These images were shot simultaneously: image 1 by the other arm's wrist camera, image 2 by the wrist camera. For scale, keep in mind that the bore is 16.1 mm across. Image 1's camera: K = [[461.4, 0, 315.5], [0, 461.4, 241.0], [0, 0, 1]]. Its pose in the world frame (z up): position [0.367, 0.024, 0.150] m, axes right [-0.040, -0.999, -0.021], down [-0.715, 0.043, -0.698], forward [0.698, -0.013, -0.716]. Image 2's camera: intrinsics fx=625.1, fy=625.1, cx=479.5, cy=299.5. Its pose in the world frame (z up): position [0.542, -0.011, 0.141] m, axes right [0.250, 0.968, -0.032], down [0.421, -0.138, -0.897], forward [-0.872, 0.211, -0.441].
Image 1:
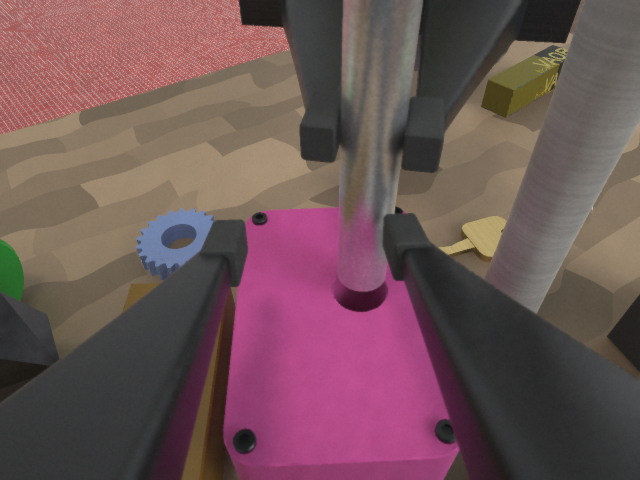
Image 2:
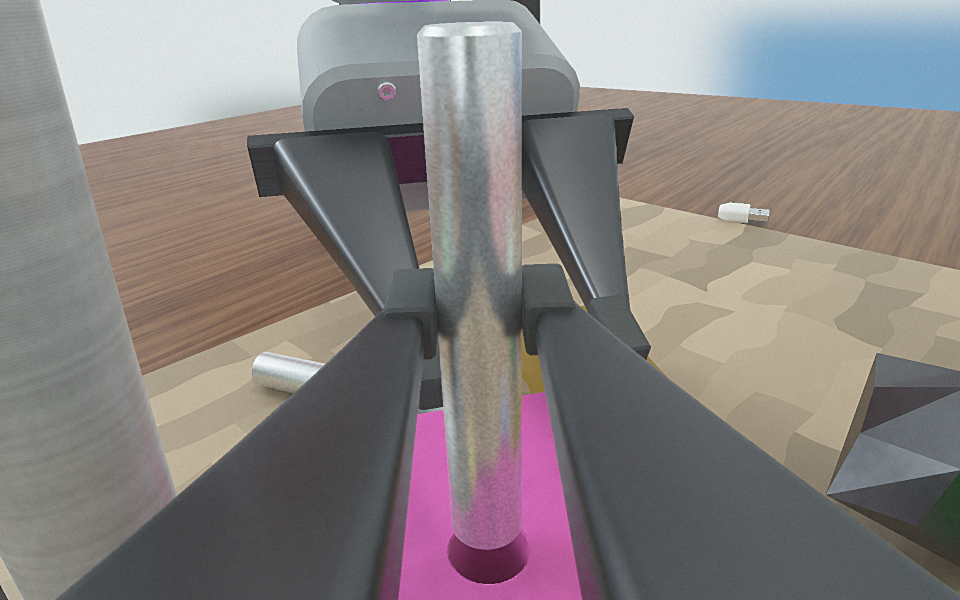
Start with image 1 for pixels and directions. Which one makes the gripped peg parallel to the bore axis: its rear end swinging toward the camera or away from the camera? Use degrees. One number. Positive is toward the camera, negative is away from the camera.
0
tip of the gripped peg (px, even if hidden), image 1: x=361, y=274
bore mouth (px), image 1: x=359, y=288
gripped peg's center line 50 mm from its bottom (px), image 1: x=373, y=121
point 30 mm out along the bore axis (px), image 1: x=365, y=214
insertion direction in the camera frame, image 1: [0.02, 0.70, 0.72]
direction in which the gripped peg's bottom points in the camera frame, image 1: [0.02, 0.70, 0.71]
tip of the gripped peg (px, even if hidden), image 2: x=487, y=524
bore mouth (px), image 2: x=489, y=548
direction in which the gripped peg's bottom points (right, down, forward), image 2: [0.03, 0.89, 0.45]
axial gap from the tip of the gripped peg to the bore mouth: 7 mm
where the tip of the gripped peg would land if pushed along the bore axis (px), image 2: x=487, y=548
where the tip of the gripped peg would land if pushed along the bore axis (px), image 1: x=360, y=289
